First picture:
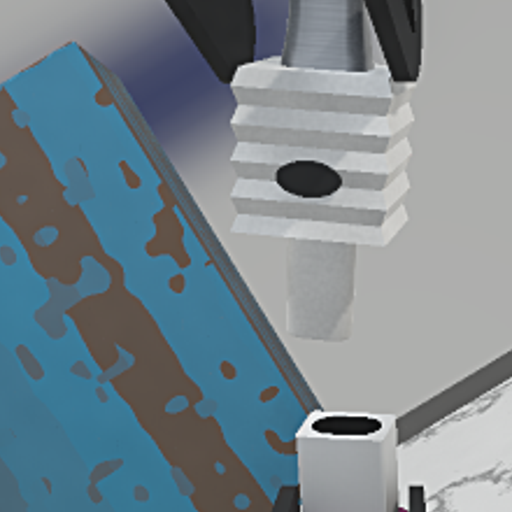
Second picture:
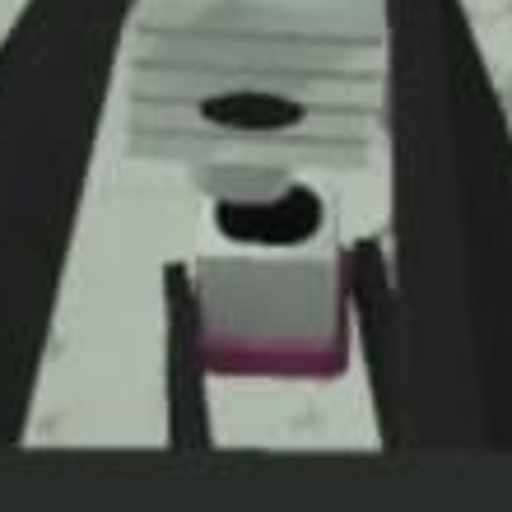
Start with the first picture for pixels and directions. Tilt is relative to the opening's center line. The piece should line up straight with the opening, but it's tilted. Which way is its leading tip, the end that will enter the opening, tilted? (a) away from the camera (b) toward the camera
b
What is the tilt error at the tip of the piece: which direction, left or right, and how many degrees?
Left, 5.3°
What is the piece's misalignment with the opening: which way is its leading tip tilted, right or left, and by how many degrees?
Left, 5.3 degrees
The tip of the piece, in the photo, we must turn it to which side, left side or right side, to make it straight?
right
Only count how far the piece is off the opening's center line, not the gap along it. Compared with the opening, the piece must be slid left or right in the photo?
Right
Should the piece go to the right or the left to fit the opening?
It should go to the right.
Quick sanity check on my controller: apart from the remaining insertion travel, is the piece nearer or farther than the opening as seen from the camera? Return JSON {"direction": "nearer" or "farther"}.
{"direction": "nearer"}
